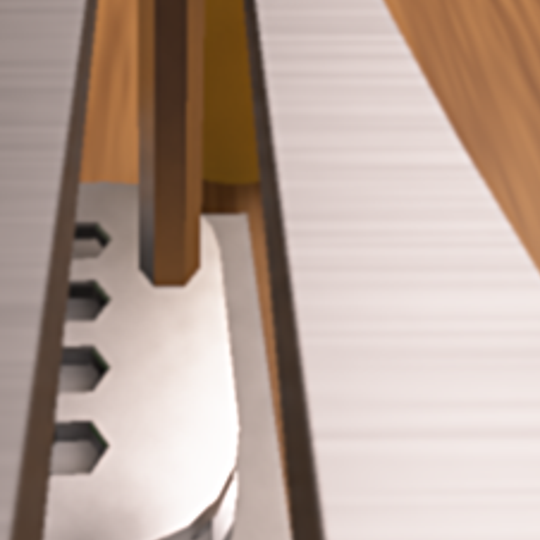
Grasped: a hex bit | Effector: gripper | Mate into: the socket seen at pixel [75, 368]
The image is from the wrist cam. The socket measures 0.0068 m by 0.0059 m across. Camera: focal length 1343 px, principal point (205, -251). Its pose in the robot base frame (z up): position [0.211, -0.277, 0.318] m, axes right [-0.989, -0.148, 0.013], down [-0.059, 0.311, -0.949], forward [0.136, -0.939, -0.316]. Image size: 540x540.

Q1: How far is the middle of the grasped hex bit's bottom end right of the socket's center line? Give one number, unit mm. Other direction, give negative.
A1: 9.8
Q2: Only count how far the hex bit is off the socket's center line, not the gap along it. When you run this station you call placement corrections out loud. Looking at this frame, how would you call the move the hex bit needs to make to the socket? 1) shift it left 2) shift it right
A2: 1
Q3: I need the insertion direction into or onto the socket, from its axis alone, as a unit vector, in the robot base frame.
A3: [0.00, 0.00, -1.00]
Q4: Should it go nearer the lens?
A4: No
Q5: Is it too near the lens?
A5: Yes
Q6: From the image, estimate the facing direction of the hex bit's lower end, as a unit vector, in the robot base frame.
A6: [0.00, 0.00, -1.00]
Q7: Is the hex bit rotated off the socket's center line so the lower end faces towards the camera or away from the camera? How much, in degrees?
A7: 0 degrees
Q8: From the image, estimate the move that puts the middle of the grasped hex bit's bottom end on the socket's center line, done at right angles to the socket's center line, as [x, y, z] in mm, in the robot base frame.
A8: [11.0, -4.3, 0.0]
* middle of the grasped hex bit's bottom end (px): (169, 271)
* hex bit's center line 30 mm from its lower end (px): (170, 4)
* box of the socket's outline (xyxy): [45, 348, 104, 390]
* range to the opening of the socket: 16.0 cm
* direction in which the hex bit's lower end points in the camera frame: [-0.01, 0.95, 0.32]
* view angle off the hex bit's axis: 50 degrees
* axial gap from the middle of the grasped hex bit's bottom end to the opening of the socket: 17.8 mm
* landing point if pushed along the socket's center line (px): (168, 412)
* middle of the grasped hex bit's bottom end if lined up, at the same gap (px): (72, 231)
